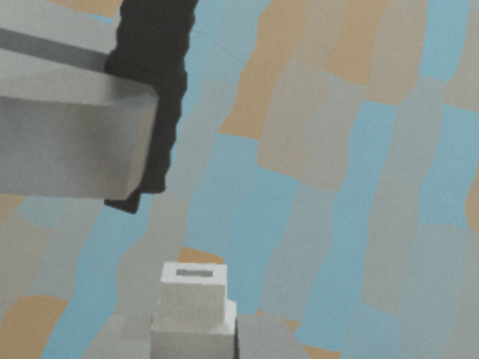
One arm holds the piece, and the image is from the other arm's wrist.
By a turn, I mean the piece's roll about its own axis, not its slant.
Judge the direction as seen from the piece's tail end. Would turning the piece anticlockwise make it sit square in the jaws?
yes
